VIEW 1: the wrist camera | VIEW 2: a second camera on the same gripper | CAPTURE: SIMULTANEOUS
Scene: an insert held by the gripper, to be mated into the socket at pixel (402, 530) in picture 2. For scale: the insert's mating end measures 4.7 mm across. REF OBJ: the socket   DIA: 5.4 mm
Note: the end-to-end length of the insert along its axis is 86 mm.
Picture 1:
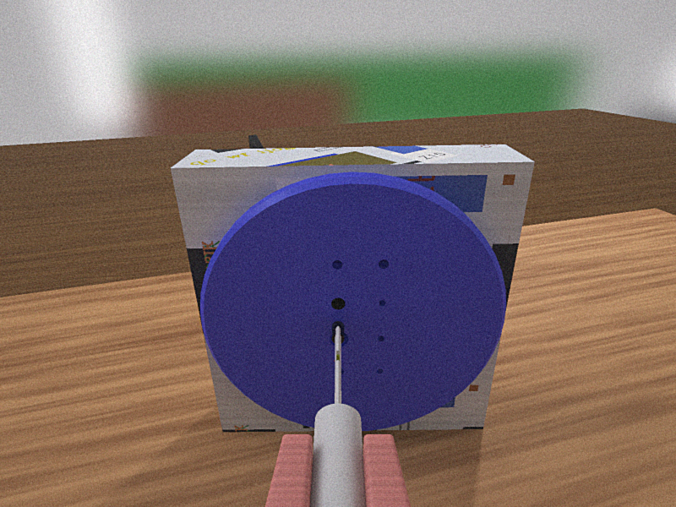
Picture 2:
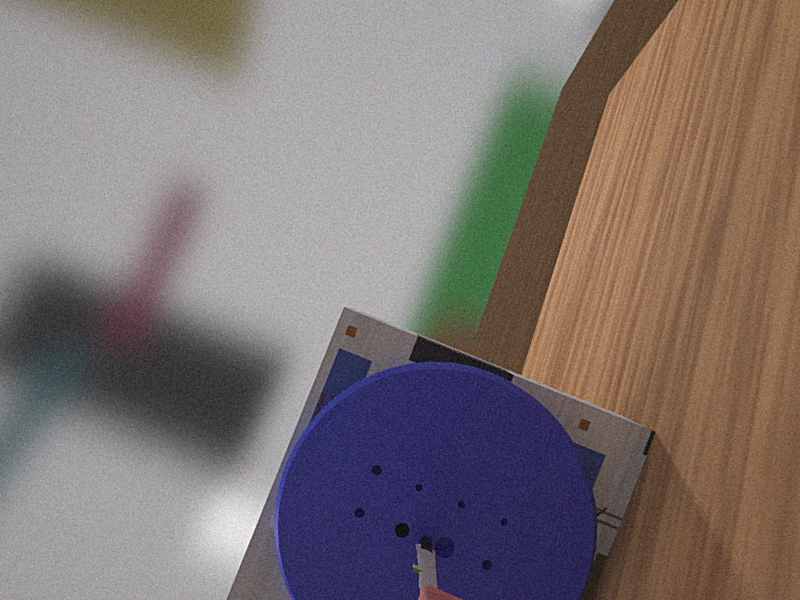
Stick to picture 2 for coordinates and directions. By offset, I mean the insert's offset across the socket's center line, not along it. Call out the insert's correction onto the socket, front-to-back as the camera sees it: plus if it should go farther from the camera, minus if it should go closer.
-3.8 mm

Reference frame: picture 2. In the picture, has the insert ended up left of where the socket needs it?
No
